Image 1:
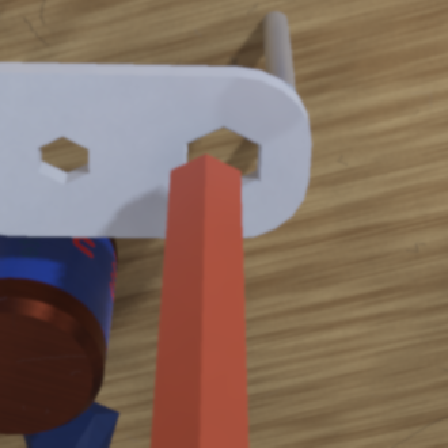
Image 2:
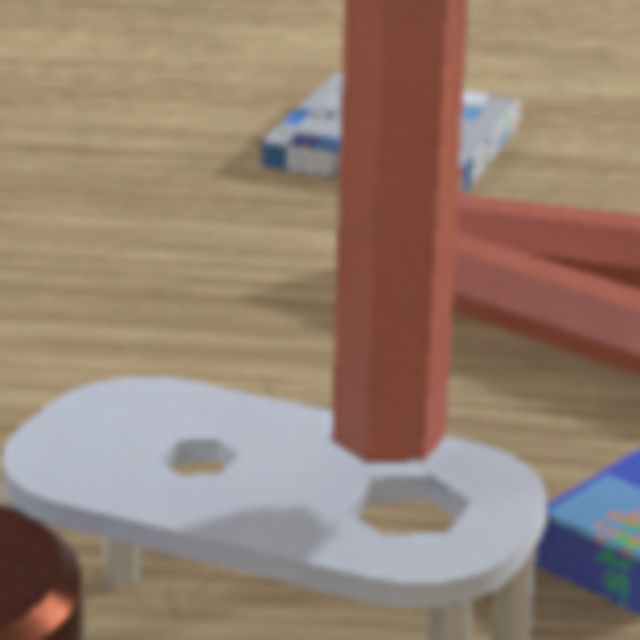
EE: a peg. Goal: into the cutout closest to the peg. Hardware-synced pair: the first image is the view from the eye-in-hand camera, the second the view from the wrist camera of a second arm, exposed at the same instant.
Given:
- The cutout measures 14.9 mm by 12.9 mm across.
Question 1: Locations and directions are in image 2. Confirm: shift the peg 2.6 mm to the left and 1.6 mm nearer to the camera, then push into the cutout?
Not yet. That move goes the wrong way. Shift the peg 2.6 mm to the right and 1.6 mm nearer to the camera. Then push it straight in.

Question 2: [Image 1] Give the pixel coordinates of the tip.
(205, 187)

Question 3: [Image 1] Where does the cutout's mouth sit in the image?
(222, 163)

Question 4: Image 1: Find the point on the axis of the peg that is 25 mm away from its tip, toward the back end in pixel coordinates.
(203, 284)

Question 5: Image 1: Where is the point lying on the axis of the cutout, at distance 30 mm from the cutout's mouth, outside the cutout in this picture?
(222, 277)

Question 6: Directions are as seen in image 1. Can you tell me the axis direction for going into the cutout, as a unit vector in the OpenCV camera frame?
[-0.01, -0.43, 0.90]

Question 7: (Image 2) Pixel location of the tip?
(388, 439)

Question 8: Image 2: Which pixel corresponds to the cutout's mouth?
(407, 504)

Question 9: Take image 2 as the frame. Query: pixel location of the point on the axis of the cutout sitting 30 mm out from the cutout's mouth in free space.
(415, 281)

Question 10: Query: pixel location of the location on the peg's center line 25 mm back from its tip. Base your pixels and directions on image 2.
(396, 249)

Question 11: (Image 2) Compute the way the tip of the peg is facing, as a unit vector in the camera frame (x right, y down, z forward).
[-0.05, 0.93, 0.37]

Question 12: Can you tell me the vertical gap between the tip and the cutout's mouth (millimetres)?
8.1

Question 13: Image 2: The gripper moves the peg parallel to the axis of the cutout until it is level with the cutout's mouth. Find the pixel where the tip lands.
(386, 497)

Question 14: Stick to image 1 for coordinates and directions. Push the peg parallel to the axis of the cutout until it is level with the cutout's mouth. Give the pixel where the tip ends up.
(205, 160)
